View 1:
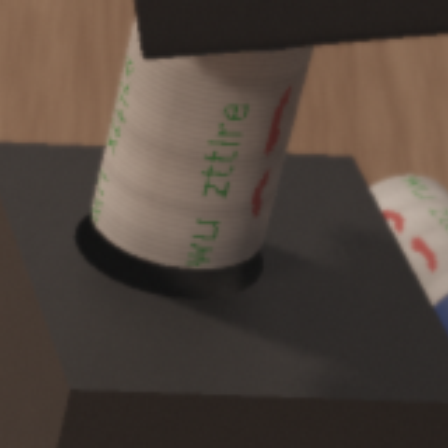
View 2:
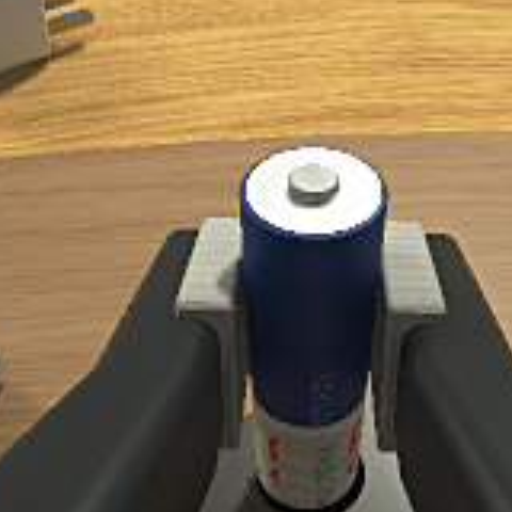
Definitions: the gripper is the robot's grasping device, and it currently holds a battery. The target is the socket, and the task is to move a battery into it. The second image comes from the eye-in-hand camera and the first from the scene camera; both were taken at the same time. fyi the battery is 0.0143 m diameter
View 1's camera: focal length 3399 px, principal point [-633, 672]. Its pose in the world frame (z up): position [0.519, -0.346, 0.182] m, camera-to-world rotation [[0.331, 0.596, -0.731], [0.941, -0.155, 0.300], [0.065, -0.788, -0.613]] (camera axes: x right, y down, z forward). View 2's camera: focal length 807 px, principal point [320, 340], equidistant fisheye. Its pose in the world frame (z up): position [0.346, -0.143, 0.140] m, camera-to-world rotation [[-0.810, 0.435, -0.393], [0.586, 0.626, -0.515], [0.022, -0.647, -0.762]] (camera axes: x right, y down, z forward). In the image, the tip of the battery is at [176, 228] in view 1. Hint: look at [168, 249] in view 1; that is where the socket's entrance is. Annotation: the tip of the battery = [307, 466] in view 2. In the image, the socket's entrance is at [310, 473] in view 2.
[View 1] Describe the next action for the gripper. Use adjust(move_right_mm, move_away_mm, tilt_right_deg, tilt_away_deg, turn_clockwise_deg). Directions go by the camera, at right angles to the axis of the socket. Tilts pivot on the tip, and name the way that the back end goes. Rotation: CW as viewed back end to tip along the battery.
adjust(-0.2, 0.5, 0, 0, 0)
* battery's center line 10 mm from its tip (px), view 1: [202, 122]
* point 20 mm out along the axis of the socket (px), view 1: [220, 35]
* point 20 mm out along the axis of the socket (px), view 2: [312, 391]
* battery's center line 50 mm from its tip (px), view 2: [313, 188]
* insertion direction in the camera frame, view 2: [-0.02, 0.65, 0.76]
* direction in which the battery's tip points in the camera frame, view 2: [-0.03, 0.65, 0.76]
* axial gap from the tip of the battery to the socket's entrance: 2.4 mm
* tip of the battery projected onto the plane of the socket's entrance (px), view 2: [306, 474]
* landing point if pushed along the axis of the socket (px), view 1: [170, 252]
